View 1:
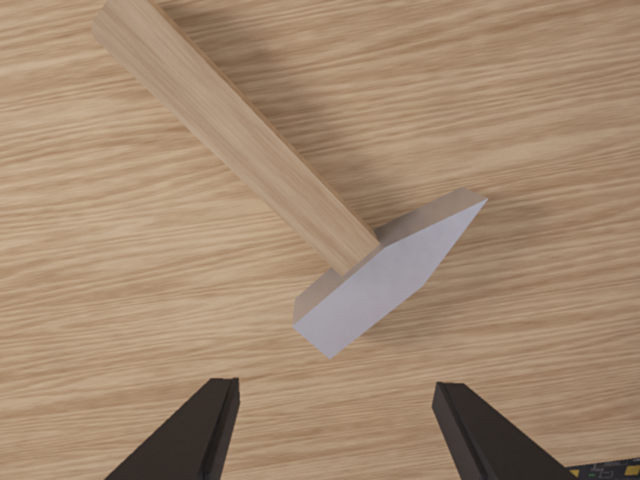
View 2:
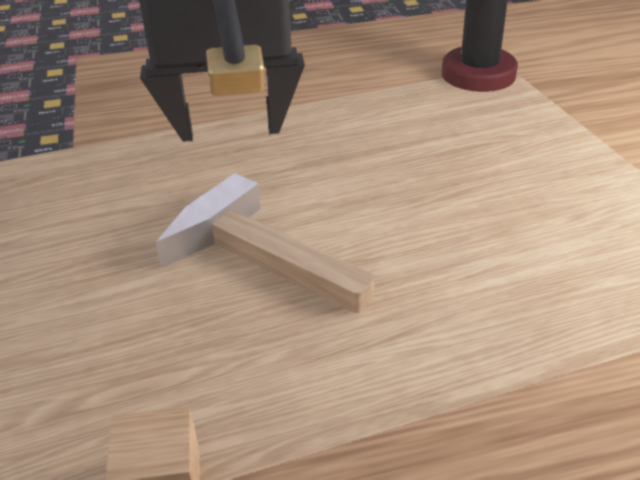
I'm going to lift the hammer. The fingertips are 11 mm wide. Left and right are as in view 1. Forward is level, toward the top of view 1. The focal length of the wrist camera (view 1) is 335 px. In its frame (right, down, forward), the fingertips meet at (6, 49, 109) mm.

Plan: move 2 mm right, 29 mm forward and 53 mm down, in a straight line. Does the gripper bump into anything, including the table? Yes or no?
No
